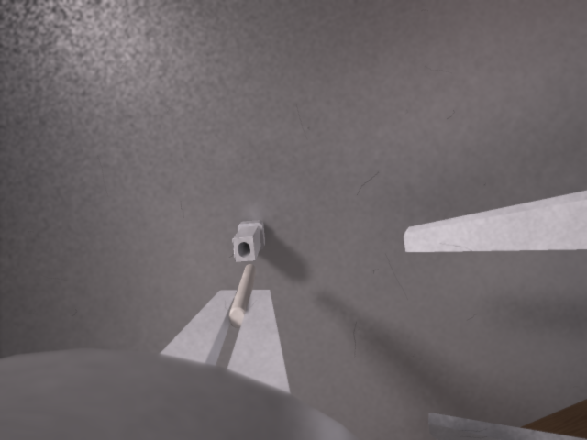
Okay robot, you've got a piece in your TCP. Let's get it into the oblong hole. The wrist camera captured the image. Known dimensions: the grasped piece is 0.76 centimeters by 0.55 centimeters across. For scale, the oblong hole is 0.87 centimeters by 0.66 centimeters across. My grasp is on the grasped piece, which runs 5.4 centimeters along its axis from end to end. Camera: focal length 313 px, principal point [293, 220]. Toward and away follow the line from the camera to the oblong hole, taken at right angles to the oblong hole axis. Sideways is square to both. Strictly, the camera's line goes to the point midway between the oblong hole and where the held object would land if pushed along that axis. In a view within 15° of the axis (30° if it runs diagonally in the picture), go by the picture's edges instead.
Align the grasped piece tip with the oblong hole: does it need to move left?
yes
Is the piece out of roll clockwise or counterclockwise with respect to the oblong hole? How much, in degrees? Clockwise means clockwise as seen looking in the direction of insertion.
clockwise, 4°
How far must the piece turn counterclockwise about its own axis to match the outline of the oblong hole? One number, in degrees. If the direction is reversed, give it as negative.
+4
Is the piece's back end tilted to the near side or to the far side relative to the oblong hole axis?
near side
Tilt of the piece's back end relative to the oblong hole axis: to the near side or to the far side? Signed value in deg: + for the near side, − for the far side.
+4
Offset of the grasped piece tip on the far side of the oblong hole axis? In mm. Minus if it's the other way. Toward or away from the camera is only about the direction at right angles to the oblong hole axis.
+6
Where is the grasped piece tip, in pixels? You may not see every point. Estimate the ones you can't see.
[250, 270]
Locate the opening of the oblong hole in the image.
[244, 249]
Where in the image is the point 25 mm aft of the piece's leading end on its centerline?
[245, 288]
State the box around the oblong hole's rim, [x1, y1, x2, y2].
[237, 242, 250, 257]
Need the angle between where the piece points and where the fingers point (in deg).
4°
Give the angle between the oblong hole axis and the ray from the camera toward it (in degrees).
19°
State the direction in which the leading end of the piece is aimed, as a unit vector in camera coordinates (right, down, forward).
[-0.05, -0.14, 0.99]
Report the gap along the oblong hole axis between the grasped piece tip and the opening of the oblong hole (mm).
9 mm
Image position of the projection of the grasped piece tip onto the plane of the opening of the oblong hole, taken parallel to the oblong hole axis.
[252, 264]
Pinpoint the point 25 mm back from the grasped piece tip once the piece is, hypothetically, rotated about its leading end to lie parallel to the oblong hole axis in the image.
[242, 290]
